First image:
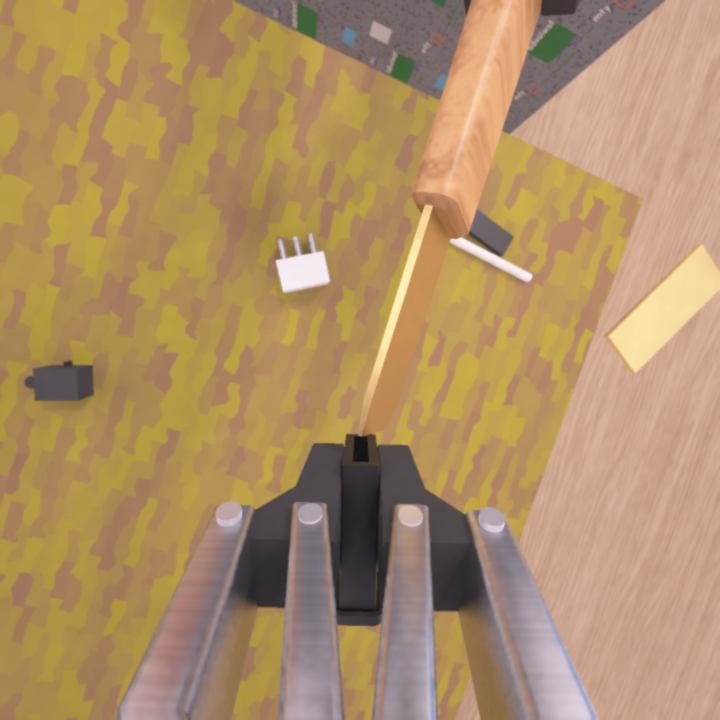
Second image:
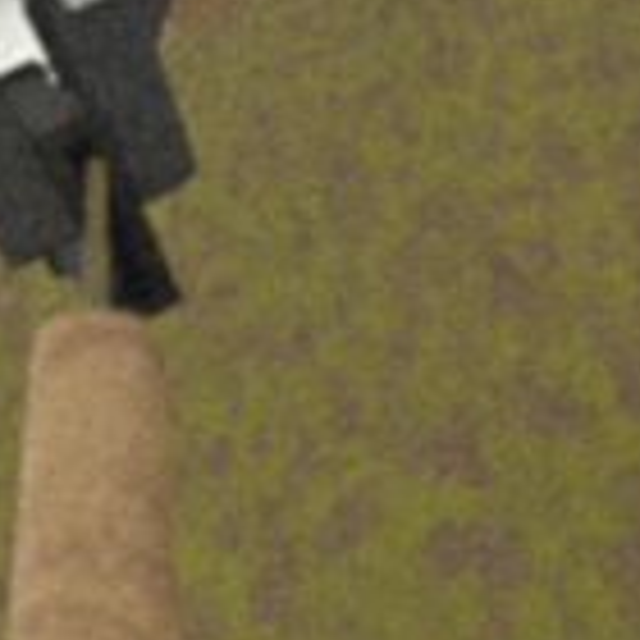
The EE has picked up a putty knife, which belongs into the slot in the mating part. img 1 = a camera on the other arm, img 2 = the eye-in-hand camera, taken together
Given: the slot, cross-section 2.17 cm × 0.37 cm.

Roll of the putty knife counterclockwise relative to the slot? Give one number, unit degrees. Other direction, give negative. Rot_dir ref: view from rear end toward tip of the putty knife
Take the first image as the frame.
-25
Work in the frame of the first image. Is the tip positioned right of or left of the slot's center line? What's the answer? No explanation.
right
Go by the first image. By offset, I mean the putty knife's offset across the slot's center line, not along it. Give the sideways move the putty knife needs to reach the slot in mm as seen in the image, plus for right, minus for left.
-3 mm
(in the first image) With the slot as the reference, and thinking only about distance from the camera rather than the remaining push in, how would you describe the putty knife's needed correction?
Further from the camera
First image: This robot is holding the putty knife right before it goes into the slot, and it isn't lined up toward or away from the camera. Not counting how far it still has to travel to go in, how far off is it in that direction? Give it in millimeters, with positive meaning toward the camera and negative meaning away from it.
+2 mm
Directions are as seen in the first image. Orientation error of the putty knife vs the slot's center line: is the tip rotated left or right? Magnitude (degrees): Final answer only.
left, 16 degrees
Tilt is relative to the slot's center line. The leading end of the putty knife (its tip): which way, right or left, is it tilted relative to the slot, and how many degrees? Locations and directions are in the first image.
Left, 16°
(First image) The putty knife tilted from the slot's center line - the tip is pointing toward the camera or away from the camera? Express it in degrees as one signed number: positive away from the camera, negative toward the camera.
-1
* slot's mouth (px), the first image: [360, 447]
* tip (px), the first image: [372, 432]
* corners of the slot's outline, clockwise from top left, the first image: [354, 436], [367, 436], [369, 462], [352, 461]
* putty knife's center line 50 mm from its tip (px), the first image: [435, 235]
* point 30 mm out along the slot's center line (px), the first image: [363, 328]
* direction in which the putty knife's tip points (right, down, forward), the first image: [-0.30, 0.95, 0.06]
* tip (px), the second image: [93, 226]
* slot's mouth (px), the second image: [111, 221]
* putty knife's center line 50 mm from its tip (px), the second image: [92, 412]
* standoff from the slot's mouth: 5 mm
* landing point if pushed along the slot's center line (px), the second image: [83, 218]
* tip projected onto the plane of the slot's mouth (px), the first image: [372, 450]
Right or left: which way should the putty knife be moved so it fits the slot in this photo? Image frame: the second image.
right
